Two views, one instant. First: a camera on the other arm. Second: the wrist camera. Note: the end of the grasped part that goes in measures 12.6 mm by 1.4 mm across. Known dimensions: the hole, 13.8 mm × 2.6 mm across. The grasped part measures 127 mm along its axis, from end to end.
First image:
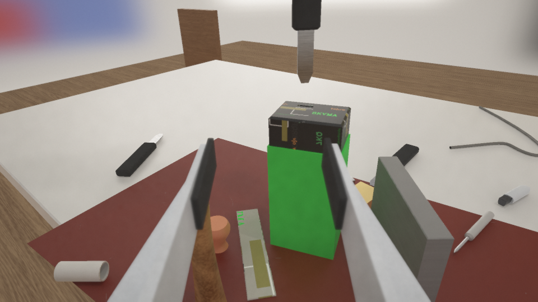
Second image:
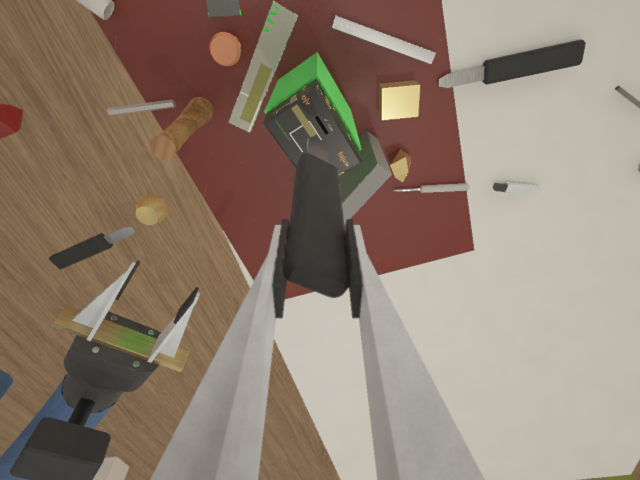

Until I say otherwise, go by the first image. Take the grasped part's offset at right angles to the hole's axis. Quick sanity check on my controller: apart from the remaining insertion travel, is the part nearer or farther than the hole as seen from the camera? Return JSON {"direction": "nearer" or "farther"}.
{"direction": "nearer"}

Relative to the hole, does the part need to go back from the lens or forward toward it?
Back from the lens, 3.2 mm.
